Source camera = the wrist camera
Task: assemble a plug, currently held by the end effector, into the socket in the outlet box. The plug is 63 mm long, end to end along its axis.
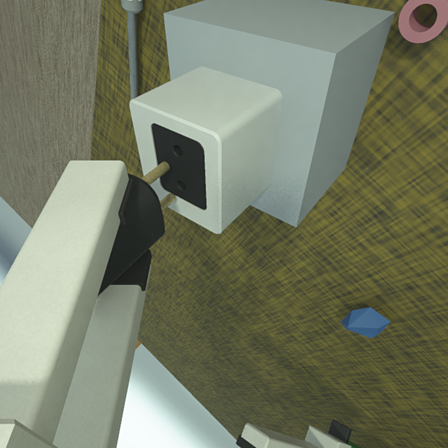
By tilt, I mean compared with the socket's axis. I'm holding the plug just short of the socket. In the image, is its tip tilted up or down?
Up
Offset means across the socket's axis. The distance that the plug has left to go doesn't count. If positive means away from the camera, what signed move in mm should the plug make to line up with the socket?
-9.0 mm
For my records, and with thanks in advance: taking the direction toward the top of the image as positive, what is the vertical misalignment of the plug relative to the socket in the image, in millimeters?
-1.9 mm
